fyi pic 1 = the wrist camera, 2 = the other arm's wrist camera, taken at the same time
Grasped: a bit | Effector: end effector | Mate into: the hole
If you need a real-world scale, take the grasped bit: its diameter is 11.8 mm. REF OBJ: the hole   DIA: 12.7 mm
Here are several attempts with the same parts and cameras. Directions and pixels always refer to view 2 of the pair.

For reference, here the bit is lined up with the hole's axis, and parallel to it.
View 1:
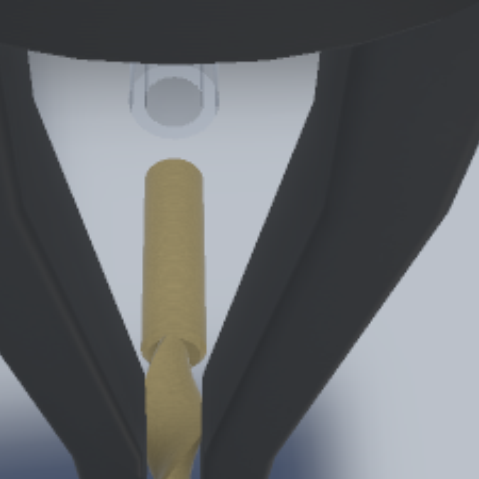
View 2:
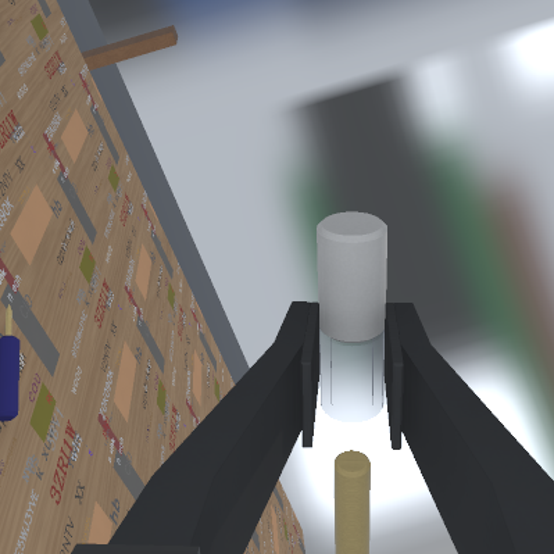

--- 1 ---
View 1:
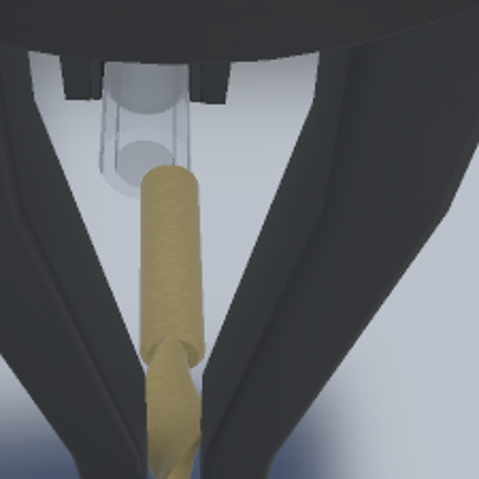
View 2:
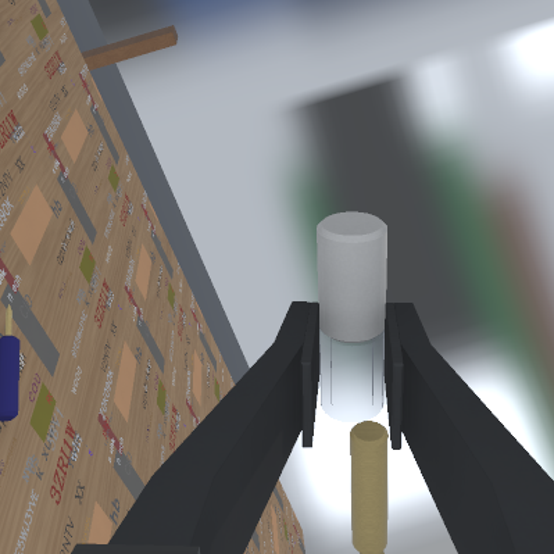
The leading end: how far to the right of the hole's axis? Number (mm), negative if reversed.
+5
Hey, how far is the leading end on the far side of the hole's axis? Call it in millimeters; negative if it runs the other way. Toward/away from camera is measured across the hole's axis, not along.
-3
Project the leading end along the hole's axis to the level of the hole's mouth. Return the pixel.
(369, 407)

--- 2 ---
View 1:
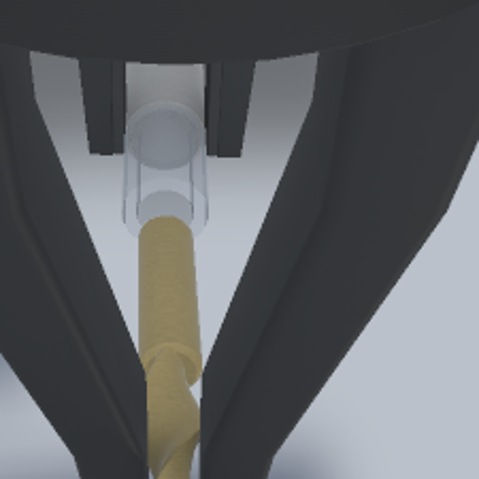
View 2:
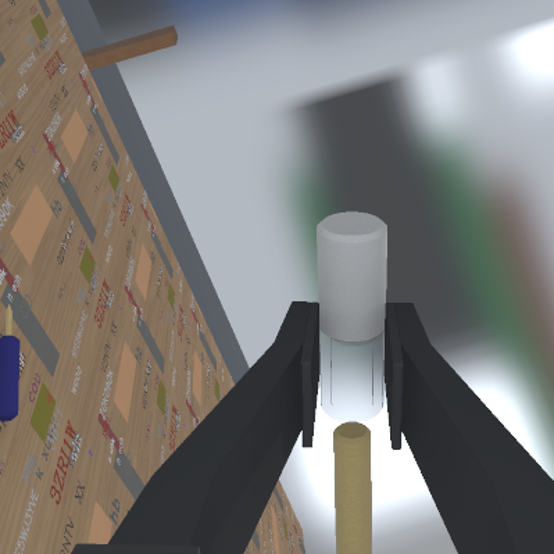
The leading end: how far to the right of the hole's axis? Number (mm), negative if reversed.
0
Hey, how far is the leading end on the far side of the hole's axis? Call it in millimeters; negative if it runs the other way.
-1
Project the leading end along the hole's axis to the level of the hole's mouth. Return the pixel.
(352, 404)

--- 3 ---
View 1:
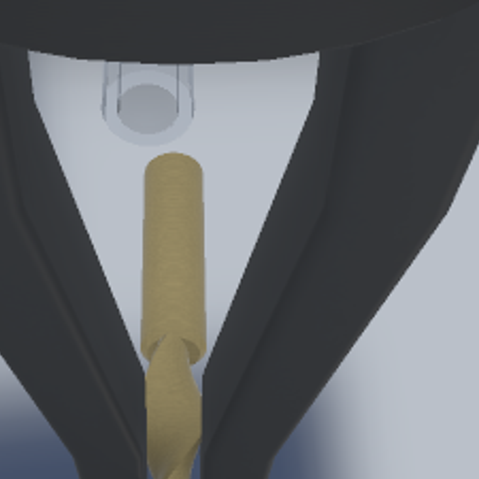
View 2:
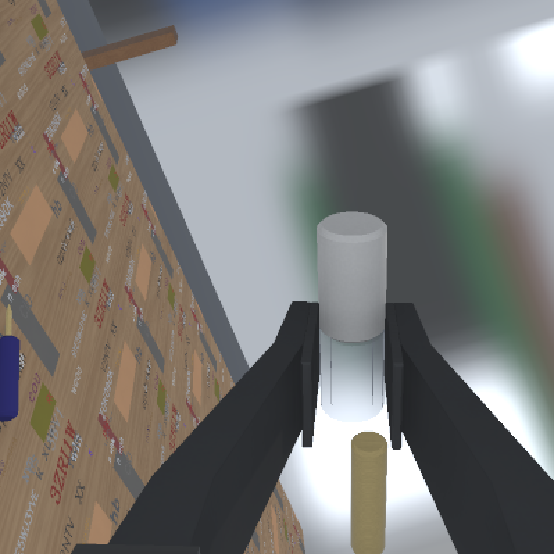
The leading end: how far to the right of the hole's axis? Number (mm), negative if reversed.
+5
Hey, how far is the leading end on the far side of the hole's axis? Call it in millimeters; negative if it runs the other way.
+1
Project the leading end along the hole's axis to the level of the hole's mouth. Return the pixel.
(369, 398)
